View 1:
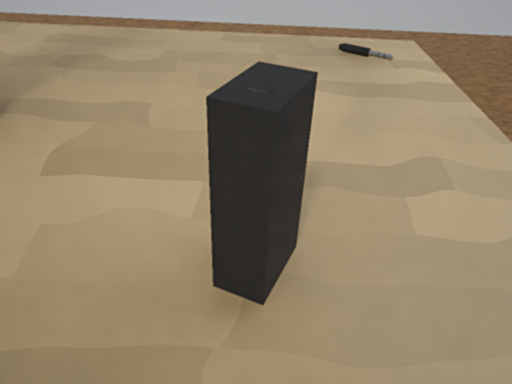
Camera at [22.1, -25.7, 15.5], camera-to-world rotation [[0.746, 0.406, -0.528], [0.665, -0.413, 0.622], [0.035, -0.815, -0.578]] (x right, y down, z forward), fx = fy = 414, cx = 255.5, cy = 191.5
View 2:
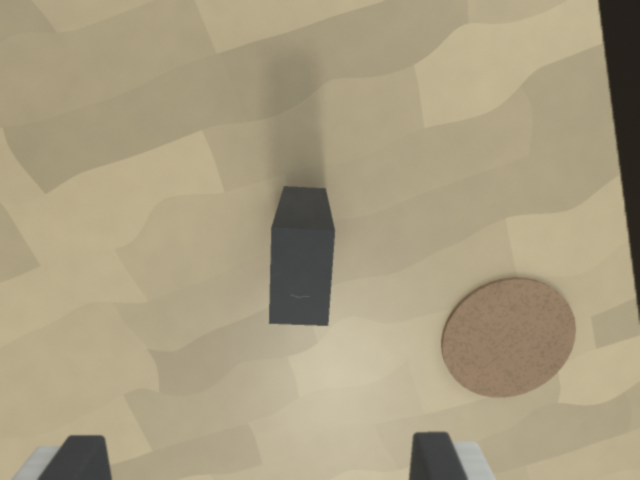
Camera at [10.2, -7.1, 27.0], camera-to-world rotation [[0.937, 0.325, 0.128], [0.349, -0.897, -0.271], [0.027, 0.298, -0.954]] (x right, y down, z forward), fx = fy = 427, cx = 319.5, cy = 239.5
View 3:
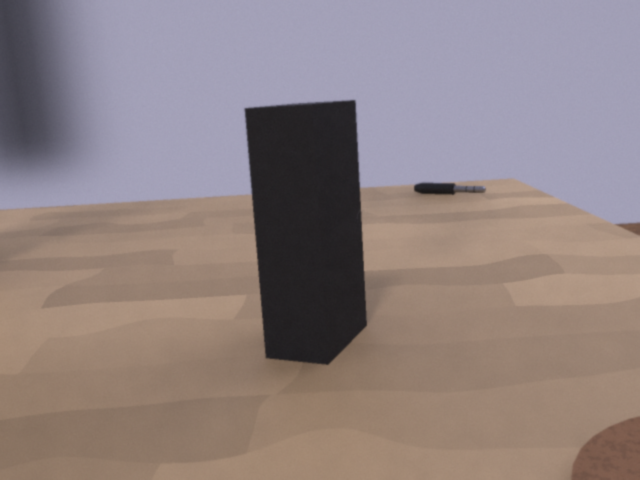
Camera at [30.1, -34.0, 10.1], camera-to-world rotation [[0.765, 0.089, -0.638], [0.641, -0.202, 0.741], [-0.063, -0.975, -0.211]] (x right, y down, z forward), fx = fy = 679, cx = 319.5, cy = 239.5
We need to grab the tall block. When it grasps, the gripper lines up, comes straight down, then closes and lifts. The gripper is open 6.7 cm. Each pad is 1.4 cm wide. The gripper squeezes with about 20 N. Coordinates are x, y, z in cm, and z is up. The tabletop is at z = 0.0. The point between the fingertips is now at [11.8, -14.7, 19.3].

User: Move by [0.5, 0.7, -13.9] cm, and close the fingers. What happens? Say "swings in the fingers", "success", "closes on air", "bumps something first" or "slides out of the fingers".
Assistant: success
